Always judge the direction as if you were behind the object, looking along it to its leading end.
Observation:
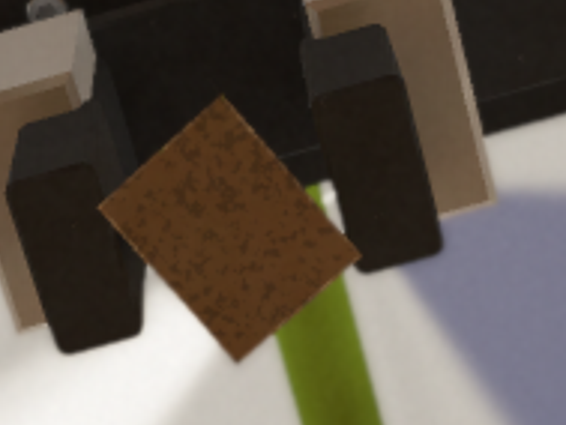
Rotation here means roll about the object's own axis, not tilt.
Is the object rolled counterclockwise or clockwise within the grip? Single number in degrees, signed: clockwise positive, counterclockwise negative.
26.2
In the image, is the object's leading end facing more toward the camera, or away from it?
Toward
